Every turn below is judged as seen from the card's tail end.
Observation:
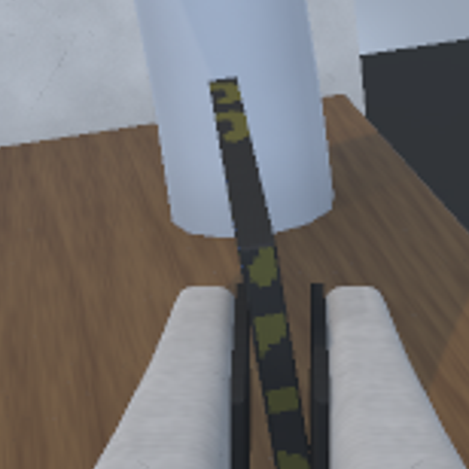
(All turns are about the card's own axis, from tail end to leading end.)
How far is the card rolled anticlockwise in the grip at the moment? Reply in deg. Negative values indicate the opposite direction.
8.5
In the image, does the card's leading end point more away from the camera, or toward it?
Away
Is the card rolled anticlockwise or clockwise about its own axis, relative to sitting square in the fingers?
Anticlockwise
